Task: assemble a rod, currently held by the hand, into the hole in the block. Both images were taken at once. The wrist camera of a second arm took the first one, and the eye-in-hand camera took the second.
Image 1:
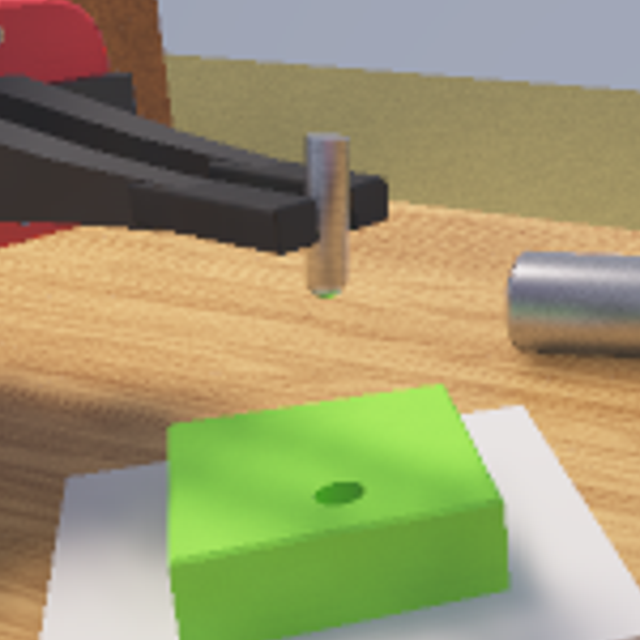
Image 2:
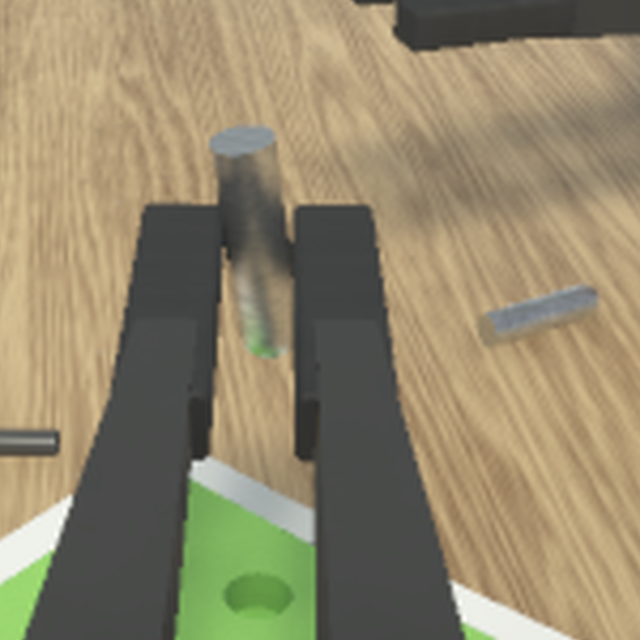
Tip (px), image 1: (325,297)
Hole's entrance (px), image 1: (339,493)
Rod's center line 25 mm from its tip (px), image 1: (327,164)
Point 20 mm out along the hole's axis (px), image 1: (331,400)
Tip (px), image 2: (272,352)
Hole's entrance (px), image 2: (257,595)
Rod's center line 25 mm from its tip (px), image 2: (247,177)
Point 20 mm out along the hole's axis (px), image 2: (262,491)
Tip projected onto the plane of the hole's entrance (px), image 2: (263,586)
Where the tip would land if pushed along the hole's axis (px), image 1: (344,497)

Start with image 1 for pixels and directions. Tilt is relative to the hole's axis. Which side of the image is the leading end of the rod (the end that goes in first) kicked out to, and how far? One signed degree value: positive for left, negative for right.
6°

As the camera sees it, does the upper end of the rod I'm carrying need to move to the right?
No

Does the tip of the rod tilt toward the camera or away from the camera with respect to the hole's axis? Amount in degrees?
Toward, 5°

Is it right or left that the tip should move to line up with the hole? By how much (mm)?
Left, 0.8 mm

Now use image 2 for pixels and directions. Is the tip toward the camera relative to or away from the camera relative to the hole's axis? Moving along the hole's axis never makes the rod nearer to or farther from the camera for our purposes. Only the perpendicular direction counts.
Away

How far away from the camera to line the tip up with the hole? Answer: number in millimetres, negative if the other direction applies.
-1.9

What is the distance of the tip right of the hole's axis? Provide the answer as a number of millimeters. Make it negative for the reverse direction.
0.7
